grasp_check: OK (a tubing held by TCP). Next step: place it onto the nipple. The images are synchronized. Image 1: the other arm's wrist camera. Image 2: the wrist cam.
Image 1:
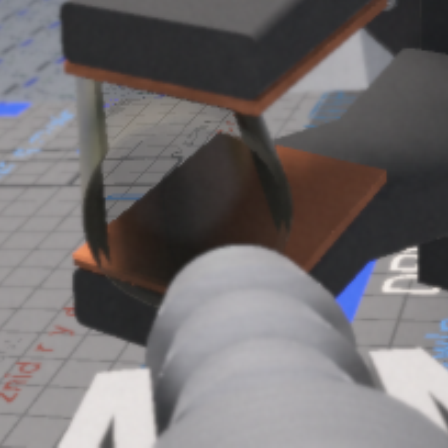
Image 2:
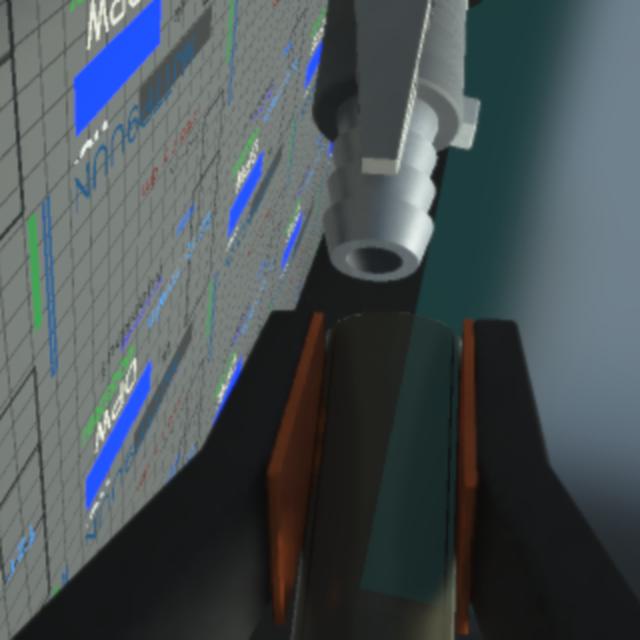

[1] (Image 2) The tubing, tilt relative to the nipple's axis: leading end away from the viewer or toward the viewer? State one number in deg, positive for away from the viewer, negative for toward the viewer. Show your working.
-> If it were straight, the tubing would be seen about 68° from end-on
It's seen about 68° from end-on
Its rear end leans 68 - 68 = 0°
So: 0

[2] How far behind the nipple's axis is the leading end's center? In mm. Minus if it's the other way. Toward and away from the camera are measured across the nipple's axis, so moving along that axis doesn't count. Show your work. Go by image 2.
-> Image 2: leading end at (394, 339), nipple at (374, 260)
Image 1: leading end at (188, 216), nipple at (239, 317)
Let g be the gap along the axis, d the offset away from image 2's camera, and s the offset to the right in image 2
s ≈ 3.7 mm
In image 2 it looks 10.8 mm out along the axis: 0.89 g + 0.46 d - 0.01 s = 10.8
In image 1 it looks -2.3 mm across the axis (right is positive): -0.99 d + 0.14 s = -2.3
Solving: g = 10.7 mm, d = 2.8 mm
So: 2.8
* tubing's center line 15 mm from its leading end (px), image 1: (172, 142)
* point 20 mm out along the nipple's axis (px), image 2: (362, 394)
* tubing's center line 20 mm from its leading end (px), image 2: (383, 484)
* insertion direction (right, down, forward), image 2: [0.04, -0.82, 0.57]
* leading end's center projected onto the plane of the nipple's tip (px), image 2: (399, 271)
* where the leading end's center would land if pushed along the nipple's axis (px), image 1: (202, 280)

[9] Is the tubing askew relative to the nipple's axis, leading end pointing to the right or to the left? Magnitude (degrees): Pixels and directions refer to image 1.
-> 0°
